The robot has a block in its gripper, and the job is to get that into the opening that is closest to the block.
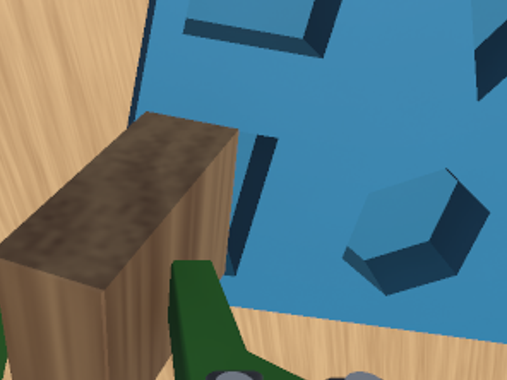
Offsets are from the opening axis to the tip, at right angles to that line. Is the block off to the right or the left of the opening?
It's off to the left.

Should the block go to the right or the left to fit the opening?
It should go to the right.

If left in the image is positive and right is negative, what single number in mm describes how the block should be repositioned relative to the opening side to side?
-4.1 mm

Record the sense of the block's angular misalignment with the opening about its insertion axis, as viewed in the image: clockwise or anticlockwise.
anticlockwise

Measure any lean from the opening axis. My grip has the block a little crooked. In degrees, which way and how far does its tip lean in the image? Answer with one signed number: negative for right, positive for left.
-28.5°

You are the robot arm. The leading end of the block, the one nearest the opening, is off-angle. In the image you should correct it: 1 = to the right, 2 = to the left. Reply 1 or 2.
2

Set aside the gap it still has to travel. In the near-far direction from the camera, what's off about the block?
It's too near the camera.
